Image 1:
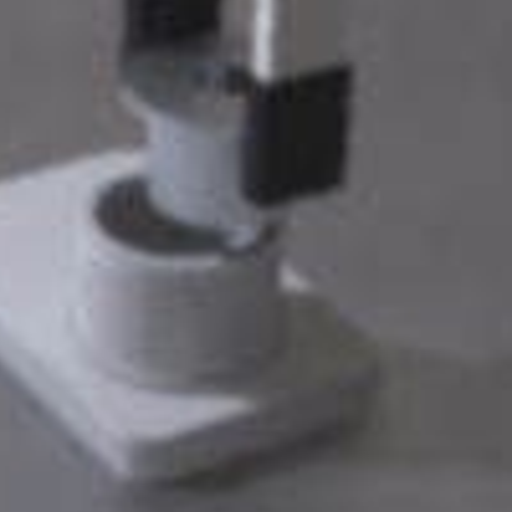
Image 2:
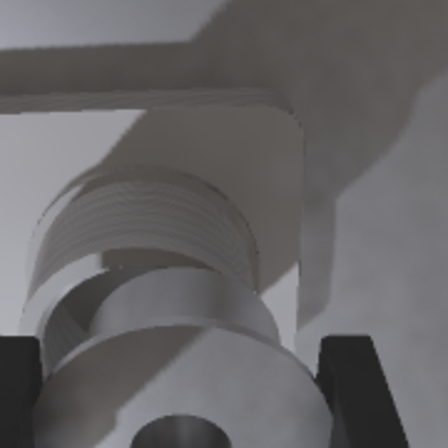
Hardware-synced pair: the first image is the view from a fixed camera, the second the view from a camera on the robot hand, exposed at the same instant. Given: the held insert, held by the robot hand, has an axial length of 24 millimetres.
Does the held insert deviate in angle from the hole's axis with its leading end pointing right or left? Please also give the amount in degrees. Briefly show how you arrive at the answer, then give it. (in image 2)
Leading end at (183, 352)
20 mm back along its center line: (181, 435)
If it were straight, that would be at (186, 436)
The difference has a component of 4.8 px left
At about 7.39 px/mm, that's 4.8 / 7.39 = 0.6 mm
Its rear end leans asin(0.6 / 20) = 2° that way, so its leading end points right
So: right, 2°
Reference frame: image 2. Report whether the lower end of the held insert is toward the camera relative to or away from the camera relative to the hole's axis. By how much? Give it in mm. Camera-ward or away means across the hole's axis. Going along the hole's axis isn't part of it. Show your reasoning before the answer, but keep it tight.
Image 2: leading end at (183, 352), hole at (139, 356)
Image 1: leading end at (225, 190), hole at (181, 211)
Let g be the gap along the axis, d the offset away from image 2's camera, and s the offset to the right in image 2
s ≈ 7.0 mm
In image 2 it looks -0.8 mm out along the axis: 0.58 g + 0.82 d - 0.03 s = -0.8
In image 1 it looks 4.5 mm out along the axis: 0.86 g - 0.26 d - 0.44 s = 4.5
Solving: g = 7.1 mm, d = -5.7 mm
So: toward, 5.7 mm
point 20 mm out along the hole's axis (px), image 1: (184, 122)
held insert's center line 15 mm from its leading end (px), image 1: (228, 121)
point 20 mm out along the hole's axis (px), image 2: (136, 434)
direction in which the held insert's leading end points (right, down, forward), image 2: [0.03, -0.42, 0.91]
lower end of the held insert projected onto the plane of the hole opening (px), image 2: (182, 327)
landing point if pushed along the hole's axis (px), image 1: (224, 221)
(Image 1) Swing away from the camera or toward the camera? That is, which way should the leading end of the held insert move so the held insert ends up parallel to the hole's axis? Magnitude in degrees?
away, 2°
